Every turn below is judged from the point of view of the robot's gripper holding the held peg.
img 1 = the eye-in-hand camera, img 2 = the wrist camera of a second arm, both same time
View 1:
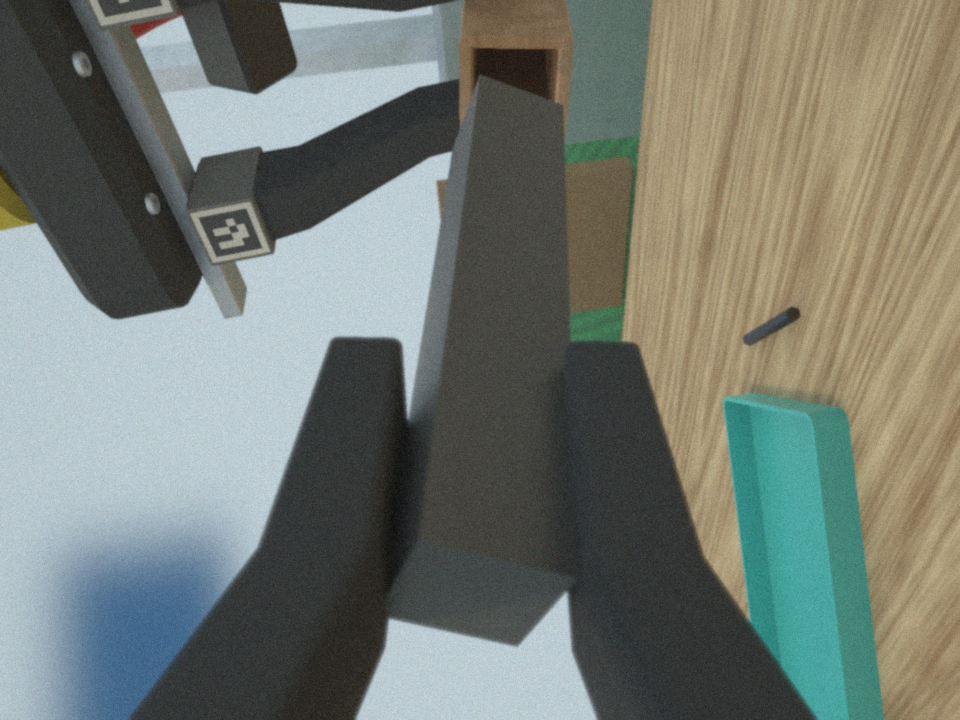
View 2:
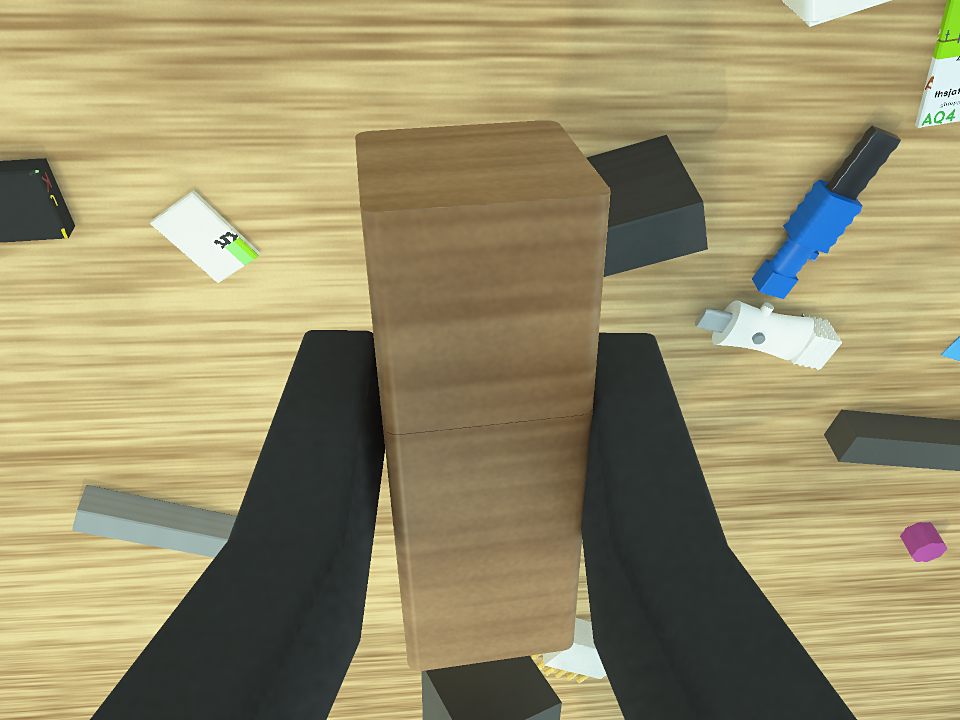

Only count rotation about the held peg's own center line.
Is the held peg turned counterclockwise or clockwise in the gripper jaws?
Clockwise
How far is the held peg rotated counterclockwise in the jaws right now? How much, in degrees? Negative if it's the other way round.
-19
